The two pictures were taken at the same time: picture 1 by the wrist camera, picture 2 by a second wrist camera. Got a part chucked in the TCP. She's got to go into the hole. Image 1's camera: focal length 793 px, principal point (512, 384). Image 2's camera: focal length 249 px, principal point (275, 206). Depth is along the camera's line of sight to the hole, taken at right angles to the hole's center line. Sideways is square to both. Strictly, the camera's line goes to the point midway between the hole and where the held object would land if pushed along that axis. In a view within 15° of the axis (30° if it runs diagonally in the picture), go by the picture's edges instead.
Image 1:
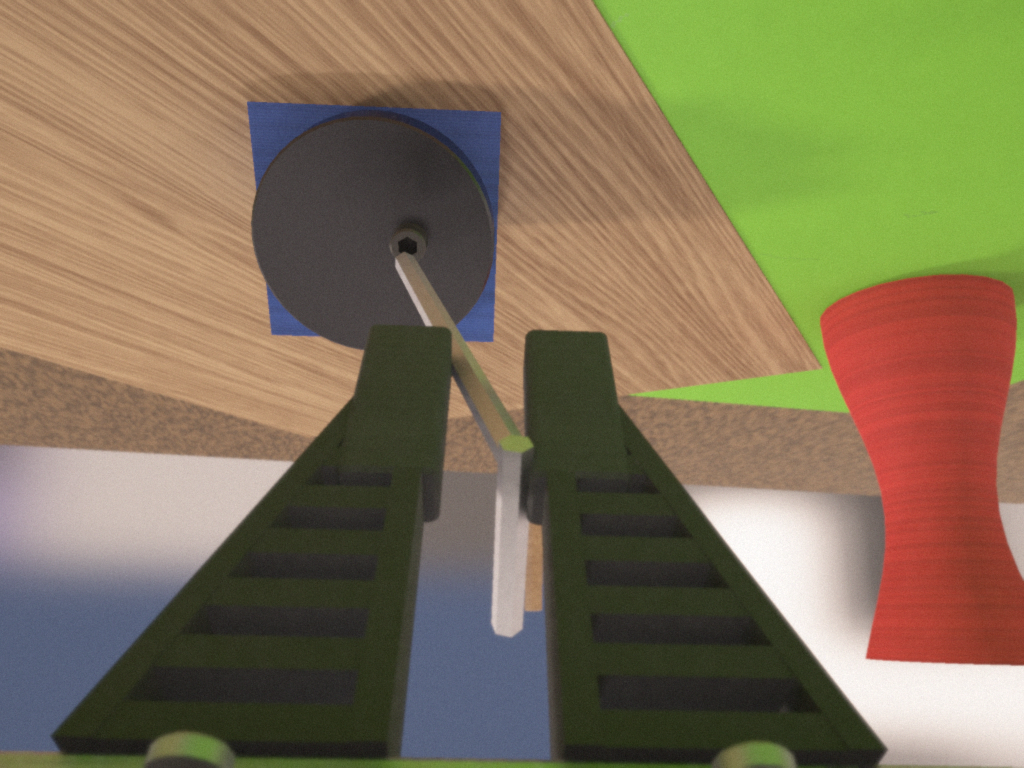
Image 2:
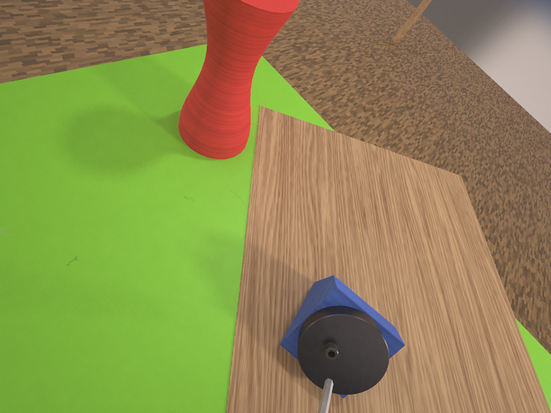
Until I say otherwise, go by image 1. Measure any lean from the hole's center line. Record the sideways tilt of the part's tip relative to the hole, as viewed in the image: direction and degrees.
Left, 15°
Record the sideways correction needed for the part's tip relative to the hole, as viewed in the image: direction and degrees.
Right, 15°
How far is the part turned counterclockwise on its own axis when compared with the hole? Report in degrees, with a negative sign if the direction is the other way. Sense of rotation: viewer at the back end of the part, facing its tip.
0
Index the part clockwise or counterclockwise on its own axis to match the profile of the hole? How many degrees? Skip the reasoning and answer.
0°
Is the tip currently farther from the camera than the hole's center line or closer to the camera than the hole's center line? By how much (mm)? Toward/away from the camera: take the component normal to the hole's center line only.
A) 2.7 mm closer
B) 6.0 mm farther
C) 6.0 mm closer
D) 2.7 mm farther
A
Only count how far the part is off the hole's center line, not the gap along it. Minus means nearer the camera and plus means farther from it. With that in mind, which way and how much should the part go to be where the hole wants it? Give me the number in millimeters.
+2.7 mm
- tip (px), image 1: (404, 261)
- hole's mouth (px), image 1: (407, 247)
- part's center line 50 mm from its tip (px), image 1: (475, 388)
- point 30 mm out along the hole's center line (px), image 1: (388, 302)
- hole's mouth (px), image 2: (331, 354)
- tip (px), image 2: (329, 381)
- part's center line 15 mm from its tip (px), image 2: (324, 405)
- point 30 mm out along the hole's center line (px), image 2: (338, 408)
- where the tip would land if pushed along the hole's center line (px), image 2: (326, 355)
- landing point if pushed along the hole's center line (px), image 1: (413, 234)
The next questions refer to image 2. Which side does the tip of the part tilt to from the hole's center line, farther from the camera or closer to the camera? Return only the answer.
farther
